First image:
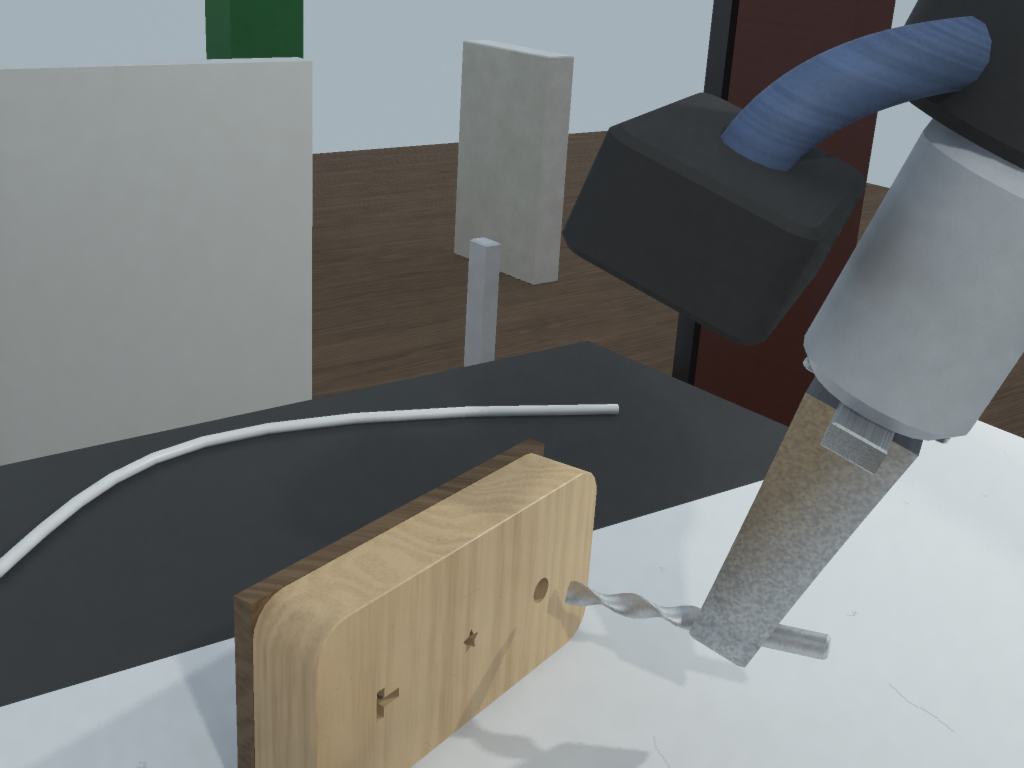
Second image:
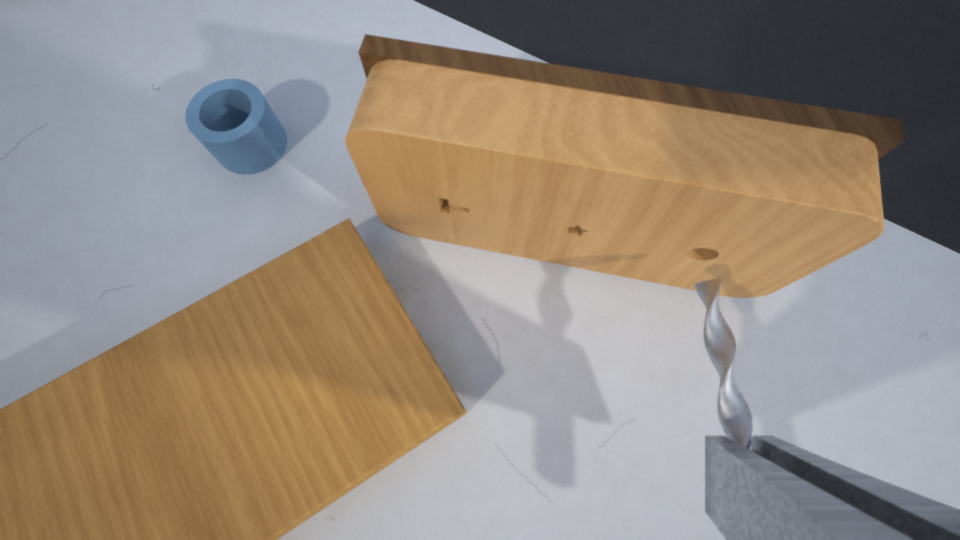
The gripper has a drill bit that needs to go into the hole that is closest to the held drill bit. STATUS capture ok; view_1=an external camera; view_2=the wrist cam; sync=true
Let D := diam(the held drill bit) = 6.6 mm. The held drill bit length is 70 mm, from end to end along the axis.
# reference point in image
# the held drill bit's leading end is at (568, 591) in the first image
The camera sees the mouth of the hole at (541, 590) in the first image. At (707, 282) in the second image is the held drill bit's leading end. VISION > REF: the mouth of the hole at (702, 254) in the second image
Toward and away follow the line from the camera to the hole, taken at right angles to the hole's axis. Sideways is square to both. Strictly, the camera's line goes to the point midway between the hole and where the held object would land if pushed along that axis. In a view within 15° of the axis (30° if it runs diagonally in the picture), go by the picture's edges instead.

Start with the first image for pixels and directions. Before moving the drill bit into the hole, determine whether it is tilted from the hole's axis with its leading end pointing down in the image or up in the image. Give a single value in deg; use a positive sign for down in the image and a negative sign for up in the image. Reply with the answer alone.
9.0
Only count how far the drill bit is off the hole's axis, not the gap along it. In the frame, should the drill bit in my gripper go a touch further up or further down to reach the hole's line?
down
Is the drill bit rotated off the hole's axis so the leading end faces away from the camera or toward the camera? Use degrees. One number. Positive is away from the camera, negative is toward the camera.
-8.3
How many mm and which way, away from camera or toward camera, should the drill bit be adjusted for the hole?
1.1 mm away from the camera.
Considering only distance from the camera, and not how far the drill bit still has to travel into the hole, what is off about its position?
It is too close to the camera
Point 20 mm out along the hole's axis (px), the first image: (602, 615)
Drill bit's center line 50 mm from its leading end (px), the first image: (749, 630)
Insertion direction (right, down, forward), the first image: [-0.82, -0.25, 0.51]
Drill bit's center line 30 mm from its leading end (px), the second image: (733, 407)
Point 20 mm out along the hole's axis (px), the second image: (699, 328)
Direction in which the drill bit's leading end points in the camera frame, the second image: [0.00, -0.92, 0.39]
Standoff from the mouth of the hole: 0.0086 m
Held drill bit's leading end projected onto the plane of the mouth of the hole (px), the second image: (708, 250)
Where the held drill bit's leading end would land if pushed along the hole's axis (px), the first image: (542, 581)
